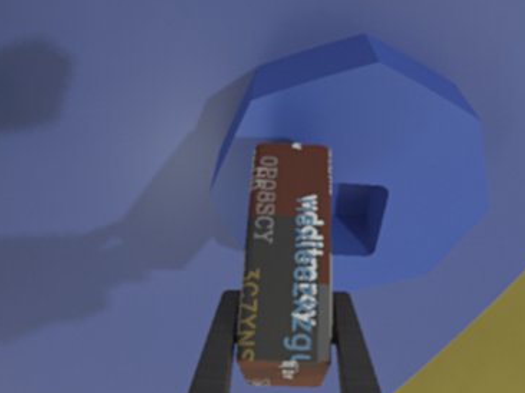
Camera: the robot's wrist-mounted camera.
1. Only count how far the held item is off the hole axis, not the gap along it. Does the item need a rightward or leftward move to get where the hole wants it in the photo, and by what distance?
Rightward, 23 mm
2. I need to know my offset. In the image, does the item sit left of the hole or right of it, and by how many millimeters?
Left of it, 23 mm
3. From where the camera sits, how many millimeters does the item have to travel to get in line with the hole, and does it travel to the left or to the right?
23 mm, to the right
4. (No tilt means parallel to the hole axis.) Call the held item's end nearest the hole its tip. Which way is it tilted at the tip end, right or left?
right
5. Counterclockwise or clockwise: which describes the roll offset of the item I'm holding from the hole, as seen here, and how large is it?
Counterclockwise, 2°.
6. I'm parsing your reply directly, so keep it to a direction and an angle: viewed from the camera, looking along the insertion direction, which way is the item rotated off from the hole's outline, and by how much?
counterclockwise 2°
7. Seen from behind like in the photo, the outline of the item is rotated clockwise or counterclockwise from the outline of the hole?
counterclockwise
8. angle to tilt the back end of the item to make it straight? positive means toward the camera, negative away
+18°
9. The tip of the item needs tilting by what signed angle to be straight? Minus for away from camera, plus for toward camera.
-18°
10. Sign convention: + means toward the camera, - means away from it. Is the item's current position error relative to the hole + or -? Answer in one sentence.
The error is +.
